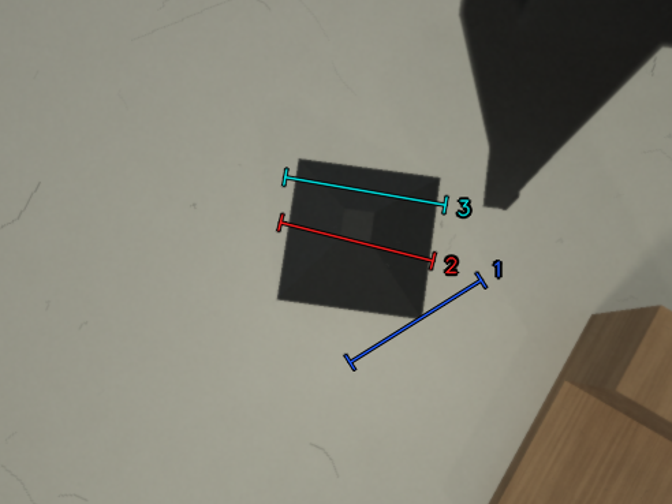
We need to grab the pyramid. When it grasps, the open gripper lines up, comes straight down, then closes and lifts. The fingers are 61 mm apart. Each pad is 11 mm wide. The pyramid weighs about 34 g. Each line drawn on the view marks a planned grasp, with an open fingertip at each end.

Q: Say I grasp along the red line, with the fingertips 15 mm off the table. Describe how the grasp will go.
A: It slips out of the fingers as they lift.
